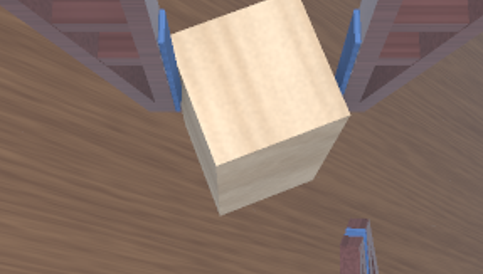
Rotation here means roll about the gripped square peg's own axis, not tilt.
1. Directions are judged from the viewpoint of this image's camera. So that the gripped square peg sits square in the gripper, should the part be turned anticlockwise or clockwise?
clockwise
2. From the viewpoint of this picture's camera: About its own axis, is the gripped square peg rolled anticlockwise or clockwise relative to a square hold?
anticlockwise
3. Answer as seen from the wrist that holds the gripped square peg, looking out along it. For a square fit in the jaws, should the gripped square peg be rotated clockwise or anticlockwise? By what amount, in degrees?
clockwise, 21 degrees
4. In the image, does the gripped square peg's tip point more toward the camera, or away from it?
away
